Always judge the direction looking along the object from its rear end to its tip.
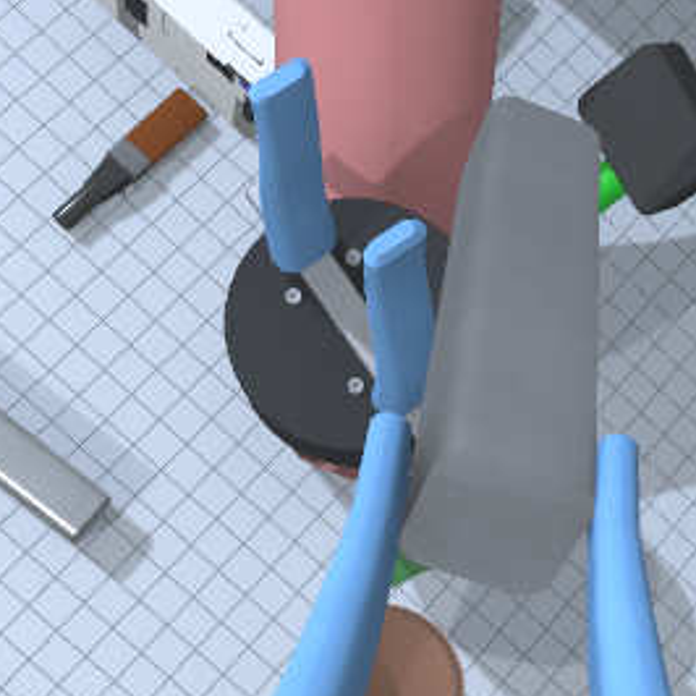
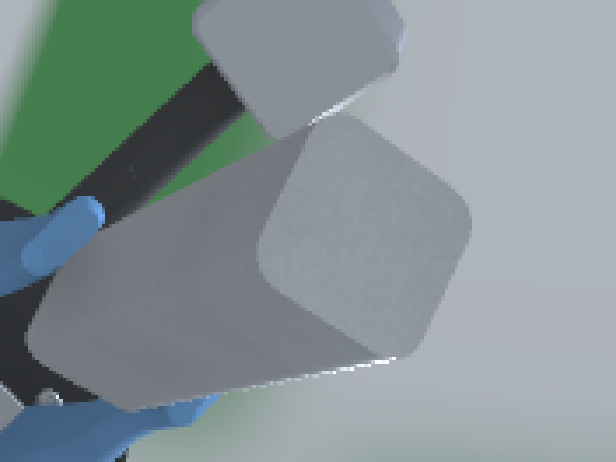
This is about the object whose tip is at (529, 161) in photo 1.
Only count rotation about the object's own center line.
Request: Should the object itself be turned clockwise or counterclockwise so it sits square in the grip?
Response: Counterclockwise

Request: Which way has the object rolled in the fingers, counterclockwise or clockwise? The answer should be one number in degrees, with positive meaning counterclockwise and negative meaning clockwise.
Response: -17
